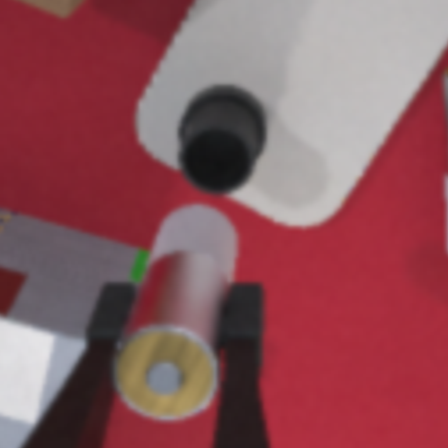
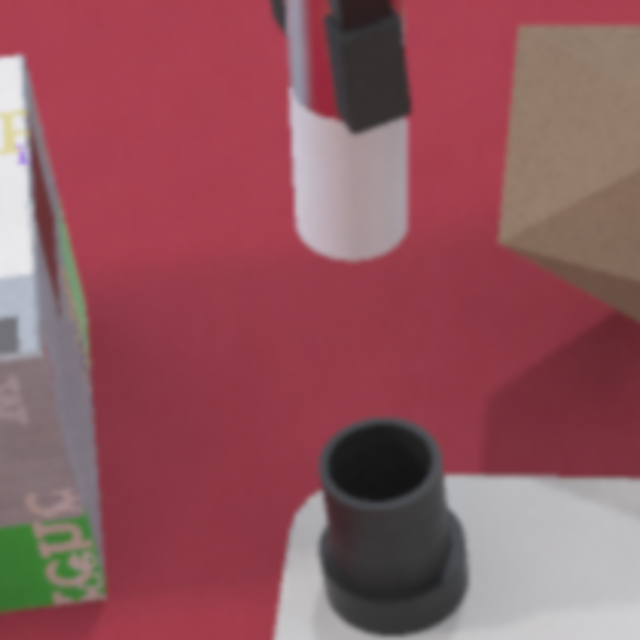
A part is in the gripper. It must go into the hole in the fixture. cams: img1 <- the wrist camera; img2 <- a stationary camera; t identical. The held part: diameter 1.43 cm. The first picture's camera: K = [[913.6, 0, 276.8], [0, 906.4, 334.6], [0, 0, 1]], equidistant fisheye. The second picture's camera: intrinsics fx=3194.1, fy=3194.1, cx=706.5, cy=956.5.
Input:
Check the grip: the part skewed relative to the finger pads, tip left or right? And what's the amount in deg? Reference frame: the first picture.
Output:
1° left
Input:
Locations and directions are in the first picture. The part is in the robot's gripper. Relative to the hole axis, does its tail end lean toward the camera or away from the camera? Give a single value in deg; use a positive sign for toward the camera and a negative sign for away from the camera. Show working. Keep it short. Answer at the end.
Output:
If it were straight, the part would be seen about 26° from end-on
It's seen about 21° from end-on
Its tail end leans 26 - 21 = 5° toward the camera, so its tip points away from the camera
So: 5
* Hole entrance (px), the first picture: (216, 159)
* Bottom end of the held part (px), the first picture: (197, 241)
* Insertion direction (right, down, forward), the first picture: [0.02, -0.52, 0.85]
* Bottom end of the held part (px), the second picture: (352, 224)
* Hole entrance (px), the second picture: (380, 462)
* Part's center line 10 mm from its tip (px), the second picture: (350, 164)
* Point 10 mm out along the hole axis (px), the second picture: (372, 413)
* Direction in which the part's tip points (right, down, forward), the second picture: [-0.07, 0.58, 0.82]
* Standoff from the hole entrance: 45.0 mm
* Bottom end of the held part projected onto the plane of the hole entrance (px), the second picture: (385, 460)
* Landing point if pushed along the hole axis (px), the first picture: (216, 156)
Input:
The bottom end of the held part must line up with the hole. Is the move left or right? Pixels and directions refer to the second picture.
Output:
Left
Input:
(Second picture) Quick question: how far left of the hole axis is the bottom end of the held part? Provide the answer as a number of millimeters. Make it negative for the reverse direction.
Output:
-0.8
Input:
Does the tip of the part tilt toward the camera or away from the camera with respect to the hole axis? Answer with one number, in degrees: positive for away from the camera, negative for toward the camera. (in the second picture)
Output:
-1
